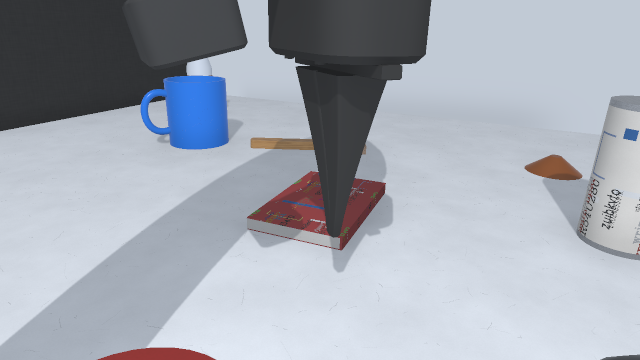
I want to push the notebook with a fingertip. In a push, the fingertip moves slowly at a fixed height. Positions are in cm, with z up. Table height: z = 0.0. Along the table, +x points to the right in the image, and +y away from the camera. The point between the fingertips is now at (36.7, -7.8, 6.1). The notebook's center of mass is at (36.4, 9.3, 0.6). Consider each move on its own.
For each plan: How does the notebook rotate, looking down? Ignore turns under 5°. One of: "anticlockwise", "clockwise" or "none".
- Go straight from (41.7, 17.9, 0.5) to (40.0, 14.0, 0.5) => none
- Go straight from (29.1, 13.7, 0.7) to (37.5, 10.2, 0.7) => clockwise
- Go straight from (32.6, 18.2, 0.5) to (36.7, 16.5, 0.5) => clockwise
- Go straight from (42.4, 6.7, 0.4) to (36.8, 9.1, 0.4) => none
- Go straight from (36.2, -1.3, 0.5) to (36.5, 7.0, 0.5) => none
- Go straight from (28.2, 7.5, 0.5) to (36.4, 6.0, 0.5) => anticlockwise
